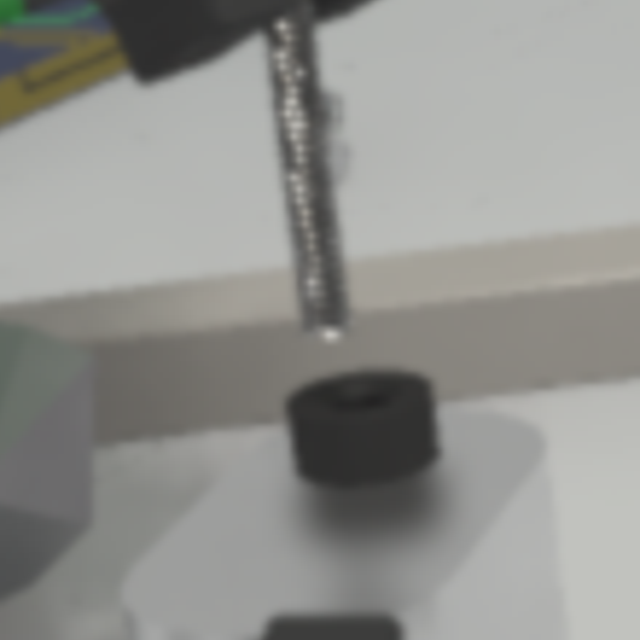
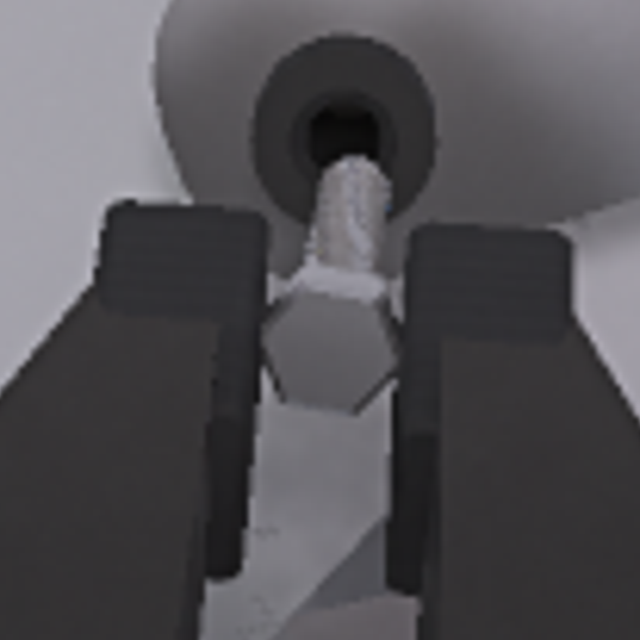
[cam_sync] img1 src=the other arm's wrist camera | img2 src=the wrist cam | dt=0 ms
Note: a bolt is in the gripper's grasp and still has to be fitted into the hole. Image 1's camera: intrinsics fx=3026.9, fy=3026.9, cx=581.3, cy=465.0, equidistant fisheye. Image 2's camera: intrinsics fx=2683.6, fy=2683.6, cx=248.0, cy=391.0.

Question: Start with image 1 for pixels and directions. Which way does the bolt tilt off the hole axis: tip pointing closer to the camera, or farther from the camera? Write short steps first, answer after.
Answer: Tip at [327, 330]
20 mm back along its center line: [299, 115]
If it were straight, that would be at [300, 117]
The difference has a component of 2.0 px farther from the camera
At about 2.78 px/mm, that's 2.0 / 2.78 = 0.7 mm
Its rear end leans asin(0.7 / 20) = 2° that way, so its tip points closer to the camera
Answer: Closer
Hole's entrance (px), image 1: [359, 395]
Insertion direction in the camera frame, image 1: [0.09, 0.93, 0.36]
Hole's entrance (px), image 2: [343, 142]
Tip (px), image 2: [354, 190]
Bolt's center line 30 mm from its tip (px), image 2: [334, 316]
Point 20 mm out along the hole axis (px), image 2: [338, 207]
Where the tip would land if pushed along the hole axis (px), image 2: [355, 170]
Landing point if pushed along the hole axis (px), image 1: [335, 395]
